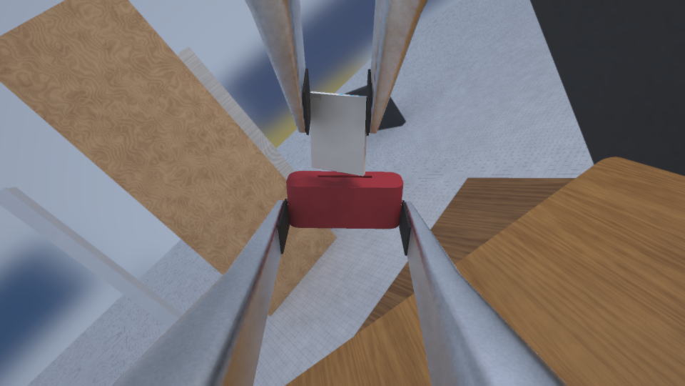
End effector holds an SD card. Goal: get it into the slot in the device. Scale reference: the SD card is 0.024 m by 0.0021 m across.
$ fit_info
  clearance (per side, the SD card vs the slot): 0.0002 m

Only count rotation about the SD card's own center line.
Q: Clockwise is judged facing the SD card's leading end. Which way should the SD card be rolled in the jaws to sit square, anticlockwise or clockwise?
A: clockwise
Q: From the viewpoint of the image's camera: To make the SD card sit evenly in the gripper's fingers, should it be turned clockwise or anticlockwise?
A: anticlockwise
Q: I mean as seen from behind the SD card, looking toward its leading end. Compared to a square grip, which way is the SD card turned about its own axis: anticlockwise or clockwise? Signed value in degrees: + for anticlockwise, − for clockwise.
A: -22
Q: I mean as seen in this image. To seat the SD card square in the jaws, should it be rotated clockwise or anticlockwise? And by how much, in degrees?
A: 22° anticlockwise
